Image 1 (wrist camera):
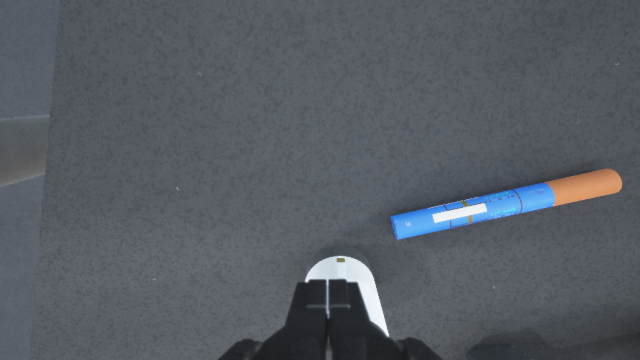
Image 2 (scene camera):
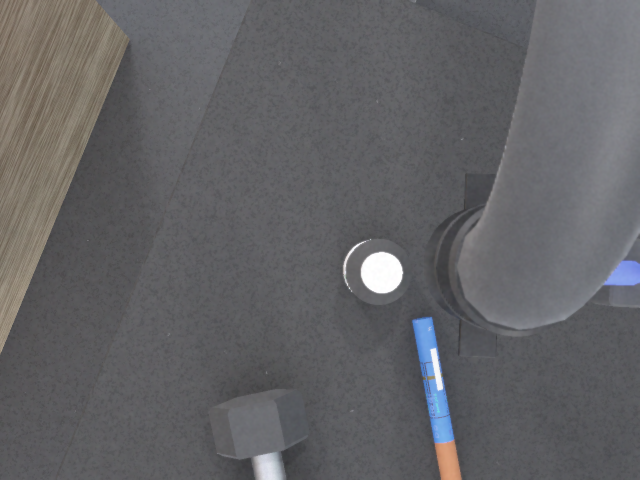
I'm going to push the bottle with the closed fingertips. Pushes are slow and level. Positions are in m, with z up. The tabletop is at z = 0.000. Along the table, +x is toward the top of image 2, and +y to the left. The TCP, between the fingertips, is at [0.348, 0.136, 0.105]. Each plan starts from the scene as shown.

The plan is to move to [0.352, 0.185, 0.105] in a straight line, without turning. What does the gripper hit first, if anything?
The bottle

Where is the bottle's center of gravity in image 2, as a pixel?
[376, 271]

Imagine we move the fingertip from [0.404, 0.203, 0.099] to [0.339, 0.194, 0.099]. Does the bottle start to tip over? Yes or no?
Yes
